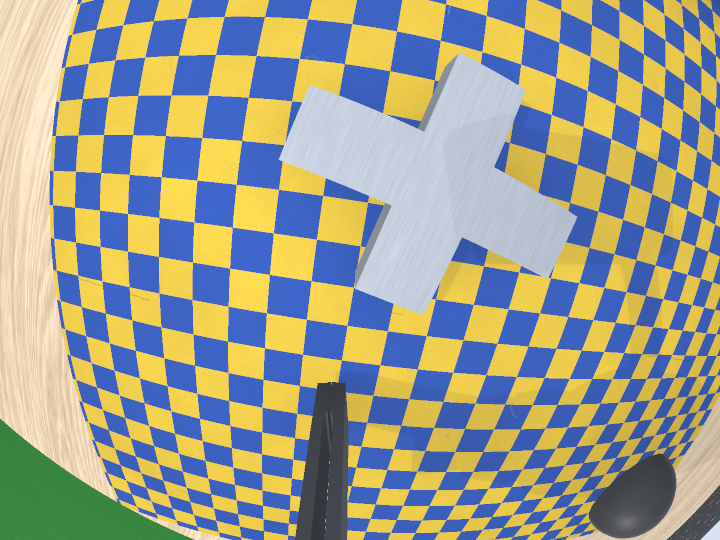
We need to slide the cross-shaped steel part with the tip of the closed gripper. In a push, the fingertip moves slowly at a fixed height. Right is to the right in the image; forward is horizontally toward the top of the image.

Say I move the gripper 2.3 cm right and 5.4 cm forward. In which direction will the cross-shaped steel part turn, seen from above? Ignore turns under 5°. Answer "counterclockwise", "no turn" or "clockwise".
no turn

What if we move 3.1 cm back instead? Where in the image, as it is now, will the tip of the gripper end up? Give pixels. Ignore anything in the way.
(337, 465)
